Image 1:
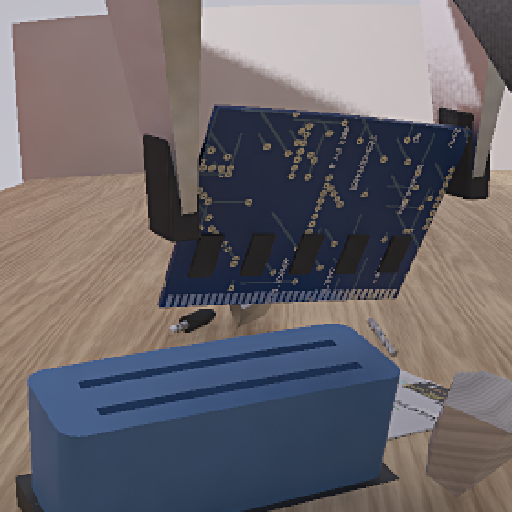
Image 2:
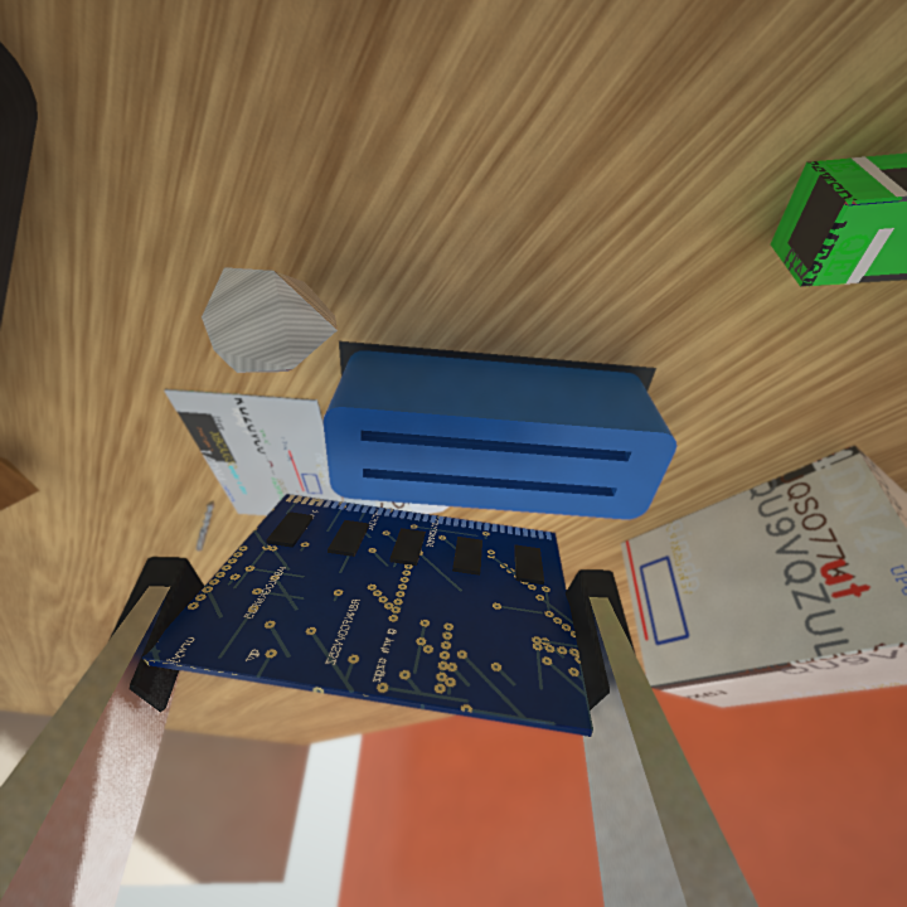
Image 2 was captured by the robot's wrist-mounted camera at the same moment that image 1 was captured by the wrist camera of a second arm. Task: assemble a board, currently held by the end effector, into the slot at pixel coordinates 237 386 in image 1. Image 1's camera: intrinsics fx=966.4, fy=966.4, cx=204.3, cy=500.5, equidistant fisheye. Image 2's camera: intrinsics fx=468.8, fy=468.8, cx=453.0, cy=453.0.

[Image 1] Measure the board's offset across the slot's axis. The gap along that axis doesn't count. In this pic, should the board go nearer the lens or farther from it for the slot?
Nearer
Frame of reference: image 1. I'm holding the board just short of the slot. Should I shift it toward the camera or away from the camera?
I should shift it toward the camera.
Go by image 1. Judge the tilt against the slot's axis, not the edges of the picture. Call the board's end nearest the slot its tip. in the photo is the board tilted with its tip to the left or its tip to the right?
left
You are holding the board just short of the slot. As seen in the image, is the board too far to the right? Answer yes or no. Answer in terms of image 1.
Yes
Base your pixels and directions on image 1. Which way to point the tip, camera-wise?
Toward the camera.
